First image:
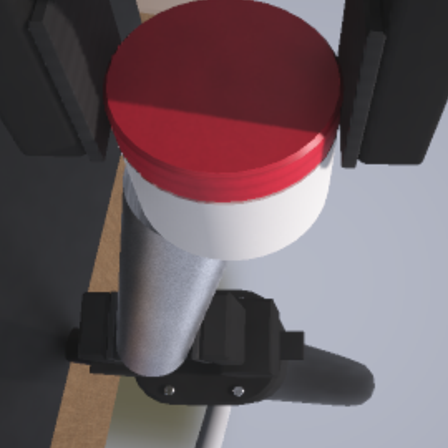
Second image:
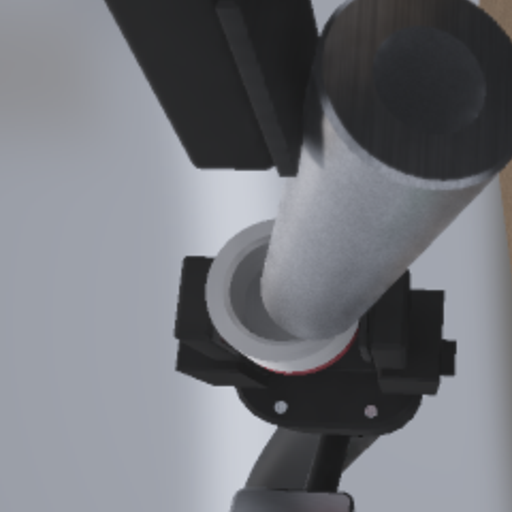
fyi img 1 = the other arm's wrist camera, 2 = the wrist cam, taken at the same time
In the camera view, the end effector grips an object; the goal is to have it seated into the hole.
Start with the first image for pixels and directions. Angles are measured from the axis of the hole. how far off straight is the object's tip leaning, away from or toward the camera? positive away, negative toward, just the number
-3°

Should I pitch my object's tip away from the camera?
Yes.

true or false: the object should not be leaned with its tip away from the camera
false

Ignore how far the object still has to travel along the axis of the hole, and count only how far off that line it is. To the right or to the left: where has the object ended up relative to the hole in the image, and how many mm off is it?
To the left, 8 mm

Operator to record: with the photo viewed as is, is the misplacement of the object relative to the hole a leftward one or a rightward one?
Leftward

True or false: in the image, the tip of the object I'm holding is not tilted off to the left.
True

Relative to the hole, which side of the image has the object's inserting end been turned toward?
Right
